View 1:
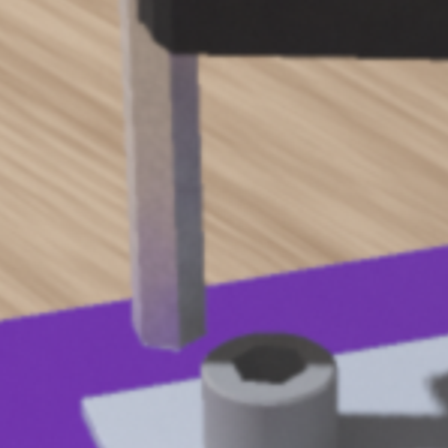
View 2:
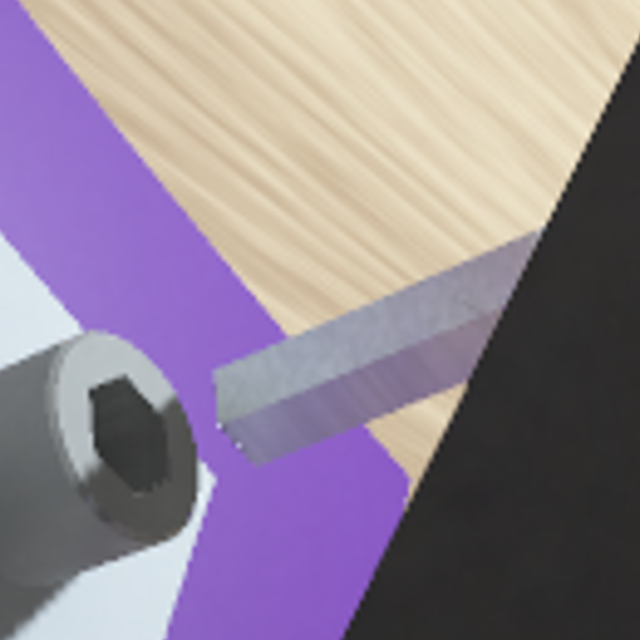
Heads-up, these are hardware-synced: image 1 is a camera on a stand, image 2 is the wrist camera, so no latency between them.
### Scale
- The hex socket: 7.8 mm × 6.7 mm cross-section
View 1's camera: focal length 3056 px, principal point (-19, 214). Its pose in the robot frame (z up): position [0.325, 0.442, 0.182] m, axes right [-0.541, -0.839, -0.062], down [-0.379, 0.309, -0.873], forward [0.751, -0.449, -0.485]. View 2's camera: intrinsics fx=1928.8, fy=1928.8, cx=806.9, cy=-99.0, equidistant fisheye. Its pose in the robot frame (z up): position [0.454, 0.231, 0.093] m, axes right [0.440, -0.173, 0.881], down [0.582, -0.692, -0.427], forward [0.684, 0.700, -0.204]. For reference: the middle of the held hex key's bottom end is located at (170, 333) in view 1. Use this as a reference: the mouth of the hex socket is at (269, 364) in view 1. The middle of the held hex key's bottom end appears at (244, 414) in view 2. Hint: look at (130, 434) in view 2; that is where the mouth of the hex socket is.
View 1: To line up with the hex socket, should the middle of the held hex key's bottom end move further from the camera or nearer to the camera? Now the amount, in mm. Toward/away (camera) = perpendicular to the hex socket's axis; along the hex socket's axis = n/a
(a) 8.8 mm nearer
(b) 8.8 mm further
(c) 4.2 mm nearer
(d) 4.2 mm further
c
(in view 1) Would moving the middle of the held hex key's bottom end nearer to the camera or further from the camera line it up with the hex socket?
Nearer
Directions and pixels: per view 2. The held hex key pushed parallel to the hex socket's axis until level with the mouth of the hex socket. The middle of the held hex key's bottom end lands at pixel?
(229, 420)
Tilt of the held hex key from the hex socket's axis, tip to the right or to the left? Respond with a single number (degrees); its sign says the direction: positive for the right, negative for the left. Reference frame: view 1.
0
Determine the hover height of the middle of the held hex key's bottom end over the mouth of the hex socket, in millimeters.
1.3 mm
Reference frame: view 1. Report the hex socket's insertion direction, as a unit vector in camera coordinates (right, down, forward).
[0.06, 0.87, 0.48]
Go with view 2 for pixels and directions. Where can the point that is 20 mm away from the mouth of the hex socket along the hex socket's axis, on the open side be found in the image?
(403, 319)
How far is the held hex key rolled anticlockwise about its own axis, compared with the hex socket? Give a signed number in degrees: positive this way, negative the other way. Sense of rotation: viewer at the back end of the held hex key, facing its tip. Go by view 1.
-1
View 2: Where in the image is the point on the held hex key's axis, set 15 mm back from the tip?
(437, 333)
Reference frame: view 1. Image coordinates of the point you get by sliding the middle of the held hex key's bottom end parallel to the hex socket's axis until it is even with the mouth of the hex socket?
(170, 344)
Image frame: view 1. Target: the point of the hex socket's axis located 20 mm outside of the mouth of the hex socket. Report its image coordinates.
(265, 183)
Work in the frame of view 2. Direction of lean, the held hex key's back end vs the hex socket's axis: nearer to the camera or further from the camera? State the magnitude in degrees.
0°
